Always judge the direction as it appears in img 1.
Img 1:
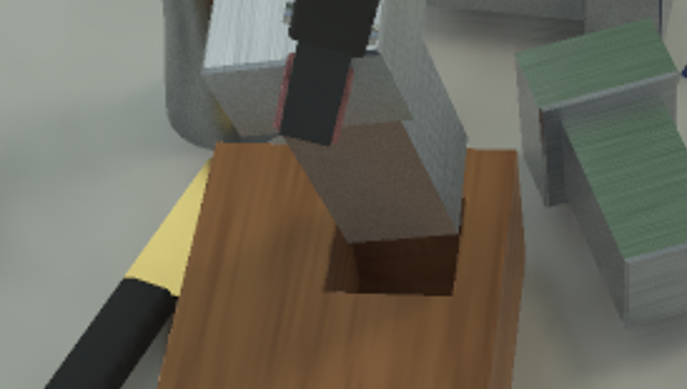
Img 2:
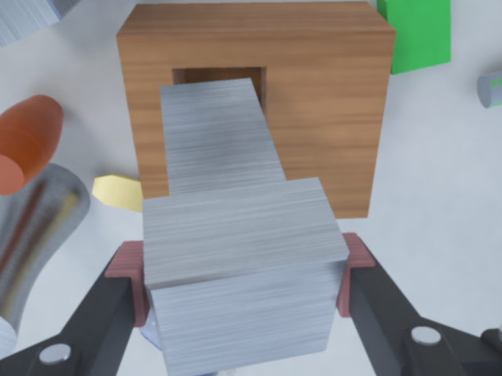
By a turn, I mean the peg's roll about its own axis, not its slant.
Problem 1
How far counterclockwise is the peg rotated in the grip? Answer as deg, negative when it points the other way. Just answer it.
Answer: -1
